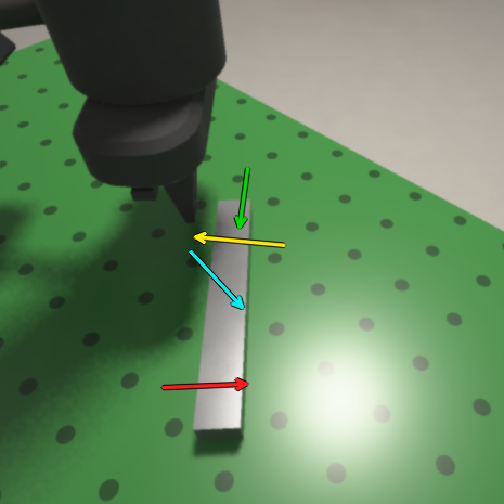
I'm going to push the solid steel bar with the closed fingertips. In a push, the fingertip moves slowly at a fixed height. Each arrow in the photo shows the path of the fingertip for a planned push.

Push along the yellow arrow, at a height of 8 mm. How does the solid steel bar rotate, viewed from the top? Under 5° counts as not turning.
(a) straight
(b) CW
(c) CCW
c
